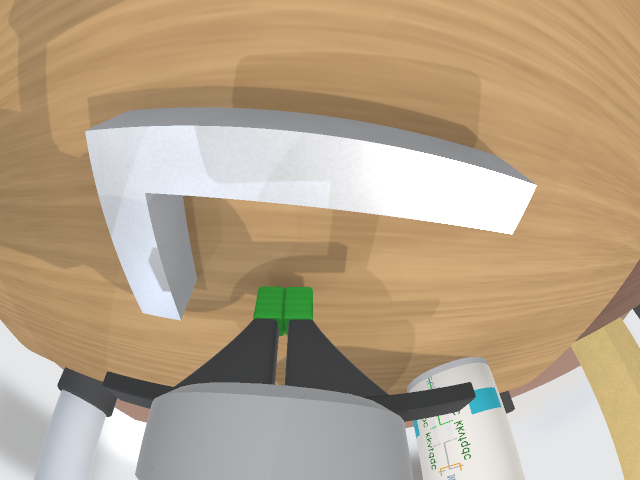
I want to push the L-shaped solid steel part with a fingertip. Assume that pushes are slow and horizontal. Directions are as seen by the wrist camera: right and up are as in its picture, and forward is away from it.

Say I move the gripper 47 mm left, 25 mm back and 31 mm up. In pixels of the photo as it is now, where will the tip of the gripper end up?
(142, 213)

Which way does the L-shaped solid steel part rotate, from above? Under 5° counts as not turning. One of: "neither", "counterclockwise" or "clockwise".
clockwise
